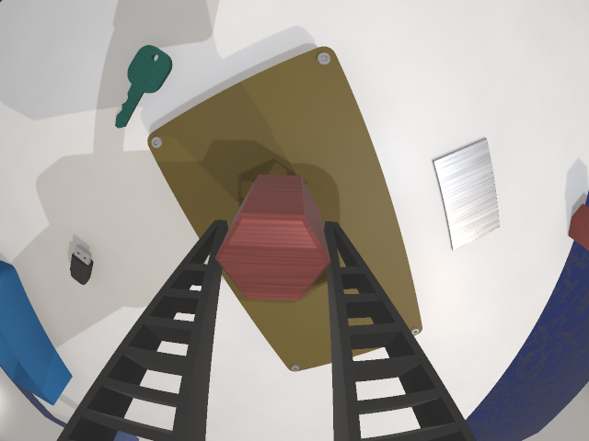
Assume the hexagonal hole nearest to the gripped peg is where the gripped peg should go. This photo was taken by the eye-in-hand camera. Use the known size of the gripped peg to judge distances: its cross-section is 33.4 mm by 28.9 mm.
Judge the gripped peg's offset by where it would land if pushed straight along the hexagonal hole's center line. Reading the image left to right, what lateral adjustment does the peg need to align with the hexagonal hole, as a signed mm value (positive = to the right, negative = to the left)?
-5.0 mm
